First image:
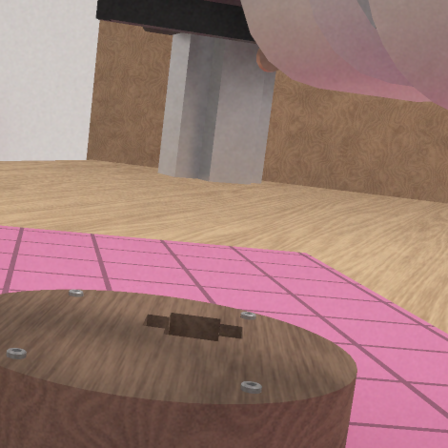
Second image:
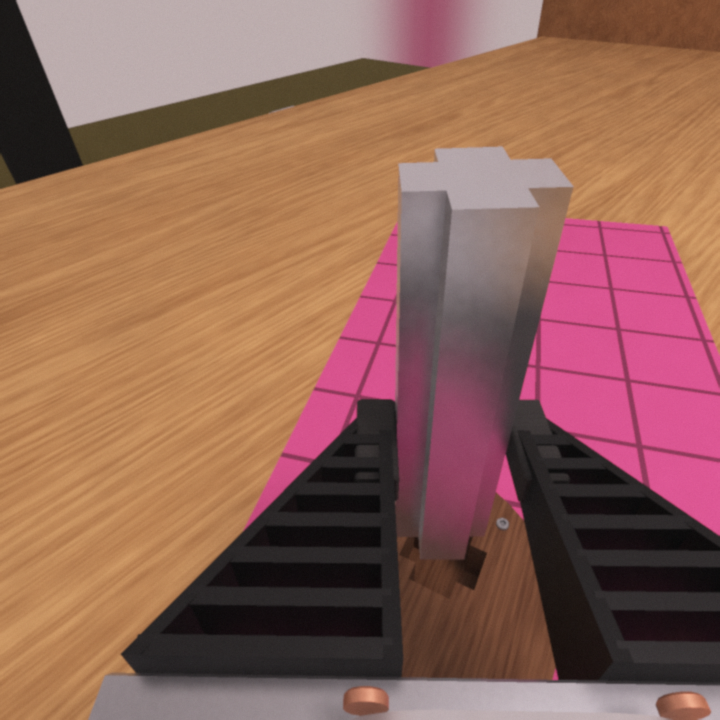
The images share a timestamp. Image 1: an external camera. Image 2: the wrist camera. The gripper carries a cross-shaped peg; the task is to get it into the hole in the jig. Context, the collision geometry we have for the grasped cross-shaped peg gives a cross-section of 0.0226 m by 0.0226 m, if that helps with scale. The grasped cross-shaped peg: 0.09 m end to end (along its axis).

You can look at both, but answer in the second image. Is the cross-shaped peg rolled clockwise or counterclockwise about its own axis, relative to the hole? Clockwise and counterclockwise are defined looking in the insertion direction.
Counterclockwise

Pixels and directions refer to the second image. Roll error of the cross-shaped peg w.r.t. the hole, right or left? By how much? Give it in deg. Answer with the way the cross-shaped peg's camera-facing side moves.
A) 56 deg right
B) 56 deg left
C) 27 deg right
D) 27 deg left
C

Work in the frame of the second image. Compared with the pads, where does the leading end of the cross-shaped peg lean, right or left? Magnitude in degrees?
Right, 1 deg

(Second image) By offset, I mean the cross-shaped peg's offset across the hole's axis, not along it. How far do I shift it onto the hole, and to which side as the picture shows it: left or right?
3.0 mm to the right

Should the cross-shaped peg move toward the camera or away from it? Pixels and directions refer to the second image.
away

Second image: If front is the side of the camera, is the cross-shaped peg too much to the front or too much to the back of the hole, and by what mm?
Too much to the front, 11.5 mm.

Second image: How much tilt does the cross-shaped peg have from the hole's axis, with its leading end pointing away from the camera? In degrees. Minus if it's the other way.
0

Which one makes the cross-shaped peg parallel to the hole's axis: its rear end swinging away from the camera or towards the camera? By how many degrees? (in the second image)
0 deg
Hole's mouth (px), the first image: x=193, y=326
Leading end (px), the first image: x=209, y=178
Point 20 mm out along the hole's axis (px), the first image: x=202, y=251
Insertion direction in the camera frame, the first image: [-0.09, 0.98, 0.18]
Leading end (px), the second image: x=437, y=517
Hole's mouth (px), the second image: x=443, y=553
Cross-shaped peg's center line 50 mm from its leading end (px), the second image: x=454, y=379
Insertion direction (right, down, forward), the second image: [0.04, 0.75, 0.66]
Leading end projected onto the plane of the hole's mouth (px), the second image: x=429, y=585
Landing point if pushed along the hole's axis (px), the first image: x=189, y=336
